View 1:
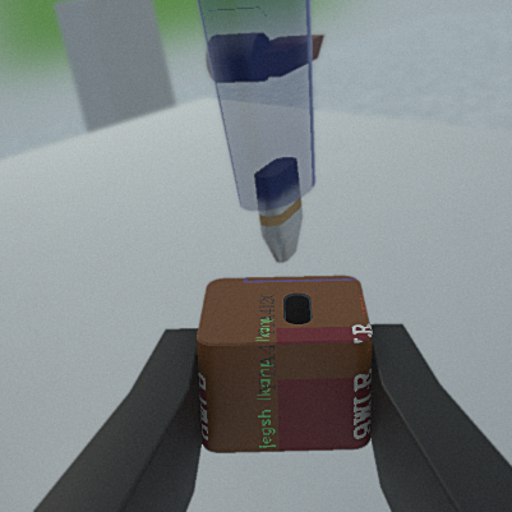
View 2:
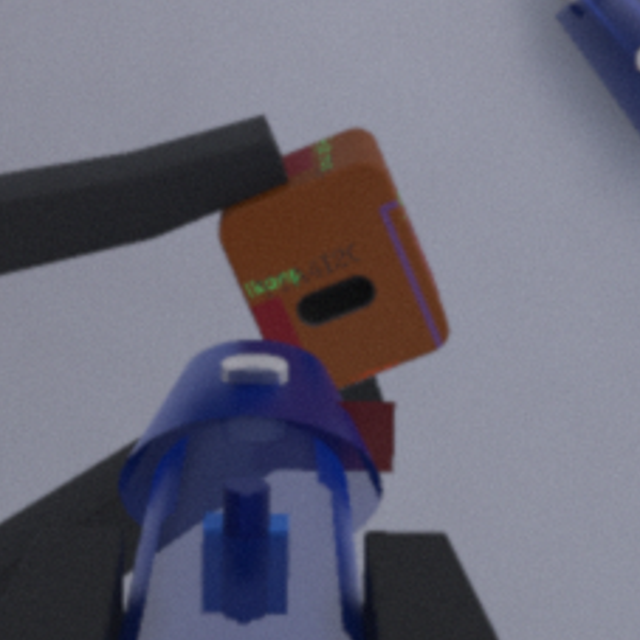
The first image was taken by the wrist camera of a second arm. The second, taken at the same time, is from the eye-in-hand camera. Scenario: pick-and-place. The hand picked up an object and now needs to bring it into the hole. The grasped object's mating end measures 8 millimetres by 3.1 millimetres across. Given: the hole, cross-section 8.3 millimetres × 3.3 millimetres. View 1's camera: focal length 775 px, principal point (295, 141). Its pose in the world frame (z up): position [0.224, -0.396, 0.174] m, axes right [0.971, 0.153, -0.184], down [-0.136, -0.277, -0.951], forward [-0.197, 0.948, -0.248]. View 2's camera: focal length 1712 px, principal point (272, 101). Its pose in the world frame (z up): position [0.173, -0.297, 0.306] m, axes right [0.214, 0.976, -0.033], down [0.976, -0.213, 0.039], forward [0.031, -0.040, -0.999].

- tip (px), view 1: (286, 256)
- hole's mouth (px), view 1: (297, 308)
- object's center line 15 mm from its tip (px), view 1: (272, 136)
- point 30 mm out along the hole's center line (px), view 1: (294, 91)
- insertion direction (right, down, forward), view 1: [0.01, 0.96, 0.28]
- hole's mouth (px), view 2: (336, 300)
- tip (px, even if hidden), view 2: (257, 356)
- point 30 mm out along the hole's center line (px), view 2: (350, 410)
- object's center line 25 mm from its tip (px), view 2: (253, 434)
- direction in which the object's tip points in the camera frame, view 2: [0.00, -0.12, 0.99]
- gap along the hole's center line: 12 mm
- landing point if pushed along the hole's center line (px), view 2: (257, 317)
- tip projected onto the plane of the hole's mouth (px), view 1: (287, 340)

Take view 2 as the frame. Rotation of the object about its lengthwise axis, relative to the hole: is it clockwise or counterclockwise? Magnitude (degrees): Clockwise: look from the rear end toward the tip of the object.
23.9 deg clockwise

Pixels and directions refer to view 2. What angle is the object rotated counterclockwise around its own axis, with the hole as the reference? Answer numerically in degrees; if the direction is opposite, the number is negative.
-23.9

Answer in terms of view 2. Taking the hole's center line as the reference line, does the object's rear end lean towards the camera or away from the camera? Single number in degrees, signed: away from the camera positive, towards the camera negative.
-5.3

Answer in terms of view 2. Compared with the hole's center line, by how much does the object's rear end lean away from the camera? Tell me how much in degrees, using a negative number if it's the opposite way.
-5.3

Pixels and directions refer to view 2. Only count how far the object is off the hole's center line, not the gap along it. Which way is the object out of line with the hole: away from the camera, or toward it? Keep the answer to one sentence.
It is out of line away from the camera.

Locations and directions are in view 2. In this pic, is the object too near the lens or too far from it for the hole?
Too far
